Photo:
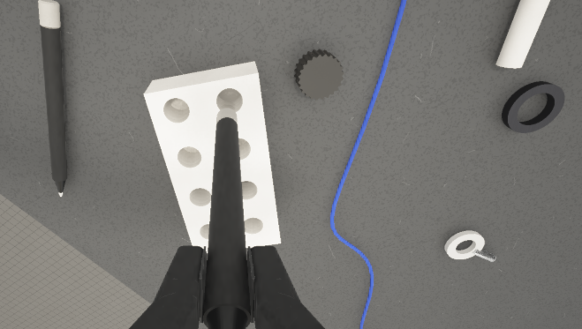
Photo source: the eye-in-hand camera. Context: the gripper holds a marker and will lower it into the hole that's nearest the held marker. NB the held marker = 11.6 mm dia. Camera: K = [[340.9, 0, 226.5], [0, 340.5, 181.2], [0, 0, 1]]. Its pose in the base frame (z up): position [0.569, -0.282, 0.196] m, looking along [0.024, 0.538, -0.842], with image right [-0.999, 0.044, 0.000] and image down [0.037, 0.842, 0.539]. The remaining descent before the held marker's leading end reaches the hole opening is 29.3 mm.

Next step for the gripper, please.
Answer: It's lined up and straight, so guide it straight in.

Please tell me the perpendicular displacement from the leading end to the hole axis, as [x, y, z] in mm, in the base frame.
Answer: [-1.7, 1.2, 0.0]

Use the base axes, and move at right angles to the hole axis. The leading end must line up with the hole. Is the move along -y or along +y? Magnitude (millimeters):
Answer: 1 mm +y

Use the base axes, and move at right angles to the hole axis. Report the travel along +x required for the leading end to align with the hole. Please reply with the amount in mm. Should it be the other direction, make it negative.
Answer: -2
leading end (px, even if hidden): (226, 117)
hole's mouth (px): (229, 101)
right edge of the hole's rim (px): (242, 101)
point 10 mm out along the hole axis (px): (229, 106)
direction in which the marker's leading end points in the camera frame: [0.00, -0.54, 0.84]
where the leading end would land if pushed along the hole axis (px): (226, 99)
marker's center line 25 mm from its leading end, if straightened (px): (226, 136)
